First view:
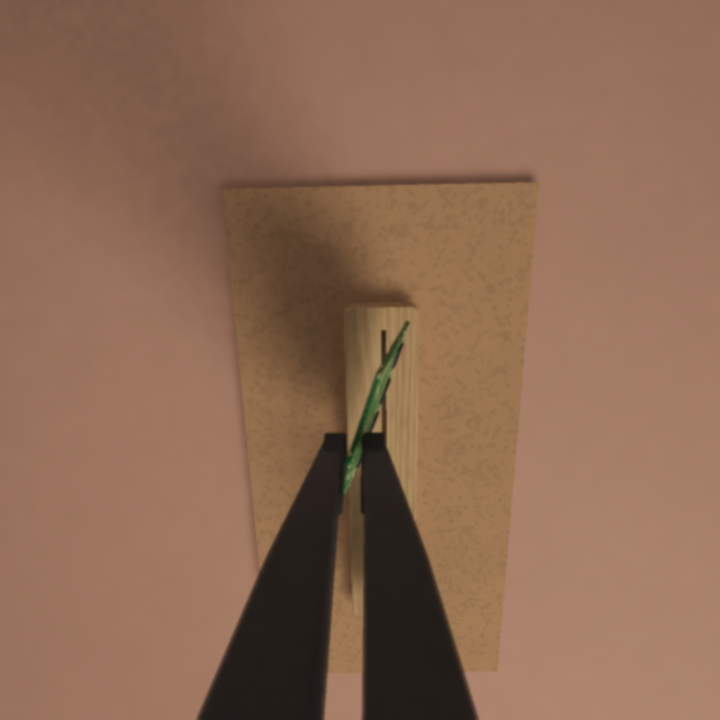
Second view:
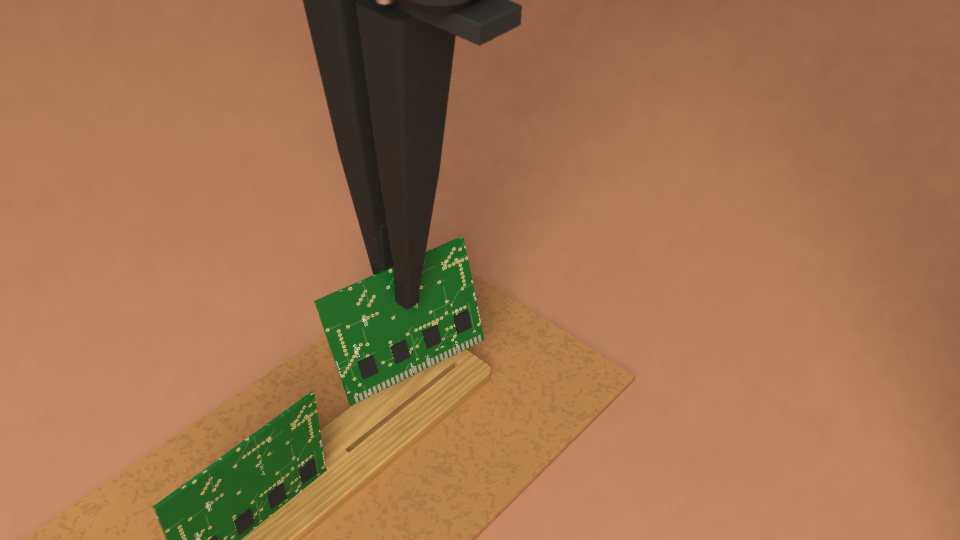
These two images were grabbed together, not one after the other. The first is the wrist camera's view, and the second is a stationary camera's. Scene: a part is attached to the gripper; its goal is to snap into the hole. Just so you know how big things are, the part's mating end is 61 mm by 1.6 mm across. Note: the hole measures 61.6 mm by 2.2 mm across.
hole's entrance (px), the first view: (384, 403)
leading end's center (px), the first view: (382, 393)
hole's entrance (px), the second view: (404, 404)
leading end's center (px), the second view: (418, 371)
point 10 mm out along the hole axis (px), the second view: (403, 388)
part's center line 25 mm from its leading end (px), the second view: (405, 322)
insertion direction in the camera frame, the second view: [-0.04, 0.74, 0.67]
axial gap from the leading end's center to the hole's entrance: 12 mm
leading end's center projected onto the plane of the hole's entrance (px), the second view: (419, 390)
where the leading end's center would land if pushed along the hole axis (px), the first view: (381, 381)
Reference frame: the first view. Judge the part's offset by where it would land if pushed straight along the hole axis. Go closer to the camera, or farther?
Farther.
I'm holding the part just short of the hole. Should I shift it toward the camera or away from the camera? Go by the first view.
I should shift it away from the camera.
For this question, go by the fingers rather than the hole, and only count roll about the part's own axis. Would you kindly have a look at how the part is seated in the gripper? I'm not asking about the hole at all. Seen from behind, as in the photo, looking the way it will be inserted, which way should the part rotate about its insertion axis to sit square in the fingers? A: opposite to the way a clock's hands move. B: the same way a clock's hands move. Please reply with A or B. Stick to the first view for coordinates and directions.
A
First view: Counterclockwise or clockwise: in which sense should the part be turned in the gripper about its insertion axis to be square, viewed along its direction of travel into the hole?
Counterclockwise
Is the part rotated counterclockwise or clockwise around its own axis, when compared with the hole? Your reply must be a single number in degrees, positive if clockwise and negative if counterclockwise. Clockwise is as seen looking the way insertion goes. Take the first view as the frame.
18
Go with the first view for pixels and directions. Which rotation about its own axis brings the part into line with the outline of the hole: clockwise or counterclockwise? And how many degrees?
18 degrees counterclockwise
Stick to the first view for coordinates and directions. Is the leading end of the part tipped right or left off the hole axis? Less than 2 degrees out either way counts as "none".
right
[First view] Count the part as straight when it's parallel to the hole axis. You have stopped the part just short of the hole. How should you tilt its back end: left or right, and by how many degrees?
Right, 14°
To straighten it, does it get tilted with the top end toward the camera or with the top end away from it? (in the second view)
Top toward
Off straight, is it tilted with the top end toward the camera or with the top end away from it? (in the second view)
Top away
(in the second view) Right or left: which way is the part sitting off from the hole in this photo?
right
